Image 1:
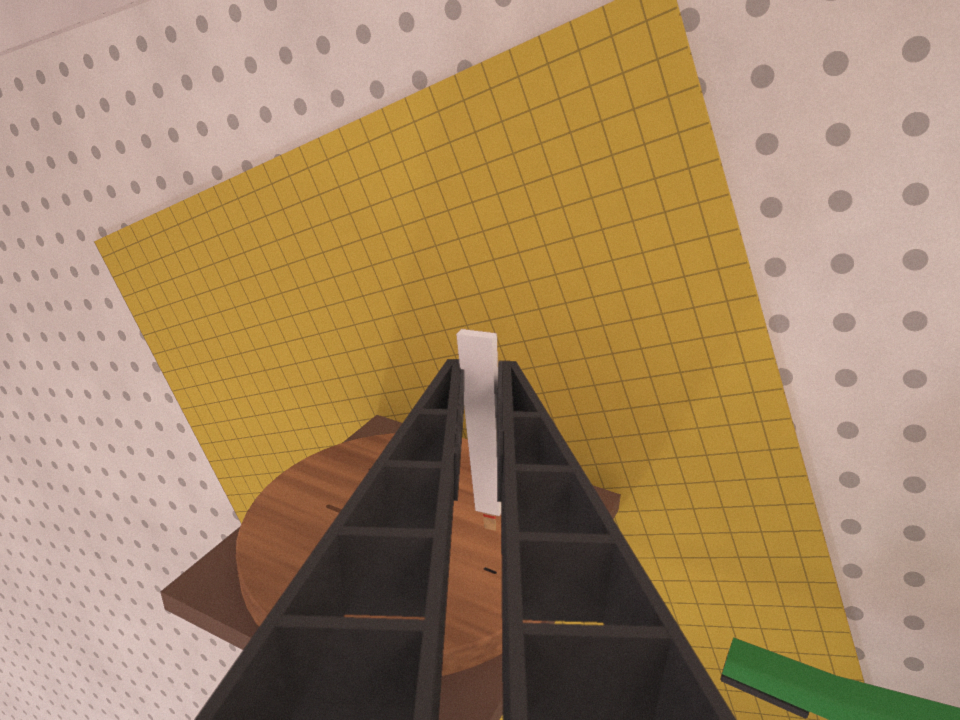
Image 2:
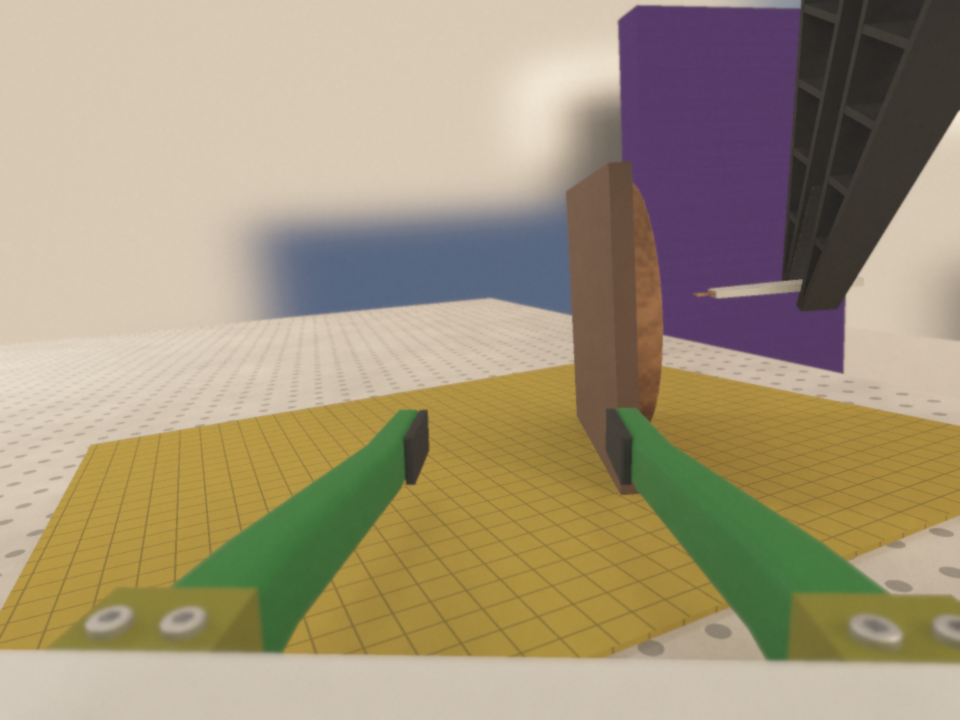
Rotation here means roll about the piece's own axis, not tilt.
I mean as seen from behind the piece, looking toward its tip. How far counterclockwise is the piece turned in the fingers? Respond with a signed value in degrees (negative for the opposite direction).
-23
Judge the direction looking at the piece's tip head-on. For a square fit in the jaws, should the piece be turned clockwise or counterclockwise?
clockwise
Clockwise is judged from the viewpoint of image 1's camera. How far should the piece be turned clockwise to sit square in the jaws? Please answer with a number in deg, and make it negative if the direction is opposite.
-23
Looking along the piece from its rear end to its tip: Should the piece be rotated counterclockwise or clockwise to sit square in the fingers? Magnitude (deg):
23° counterclockwise
